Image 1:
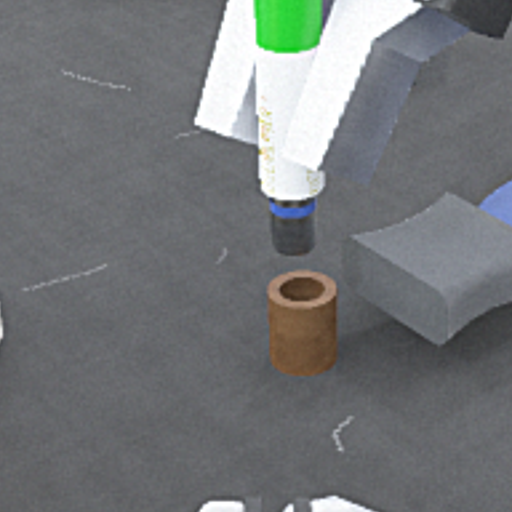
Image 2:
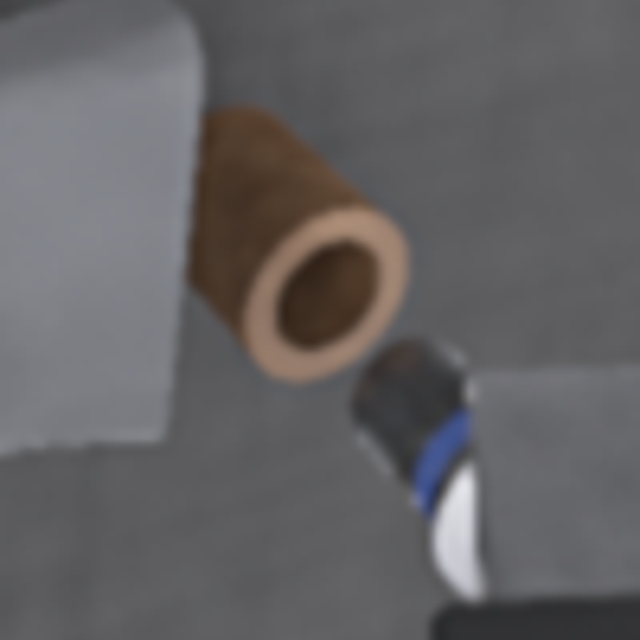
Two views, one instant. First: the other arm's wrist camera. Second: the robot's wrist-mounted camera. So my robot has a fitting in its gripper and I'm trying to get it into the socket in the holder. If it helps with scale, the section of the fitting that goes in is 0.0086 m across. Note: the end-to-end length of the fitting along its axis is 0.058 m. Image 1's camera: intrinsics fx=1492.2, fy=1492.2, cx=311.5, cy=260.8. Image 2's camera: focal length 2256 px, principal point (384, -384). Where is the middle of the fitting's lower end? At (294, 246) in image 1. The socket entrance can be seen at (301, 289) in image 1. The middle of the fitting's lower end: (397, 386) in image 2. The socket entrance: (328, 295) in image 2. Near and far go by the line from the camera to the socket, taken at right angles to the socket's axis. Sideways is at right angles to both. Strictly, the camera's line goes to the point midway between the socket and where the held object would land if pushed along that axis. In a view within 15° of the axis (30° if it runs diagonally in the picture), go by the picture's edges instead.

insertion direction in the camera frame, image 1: [0.02, 0.85, 0.53]
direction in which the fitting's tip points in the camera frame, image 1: [0.02, 0.85, 0.53]
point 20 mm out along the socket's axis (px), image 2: (491, 460)
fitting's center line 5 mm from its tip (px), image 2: (438, 429)
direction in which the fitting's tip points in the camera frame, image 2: [-0.54, -0.29, 0.79]
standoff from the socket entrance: 9.0 mm
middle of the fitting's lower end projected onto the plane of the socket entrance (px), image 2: (328, 315)
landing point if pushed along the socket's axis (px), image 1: (295, 285)
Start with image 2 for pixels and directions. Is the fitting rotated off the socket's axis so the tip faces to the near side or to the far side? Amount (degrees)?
0.0°
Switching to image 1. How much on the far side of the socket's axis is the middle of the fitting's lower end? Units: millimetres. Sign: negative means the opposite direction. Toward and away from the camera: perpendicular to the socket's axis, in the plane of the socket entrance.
1.2
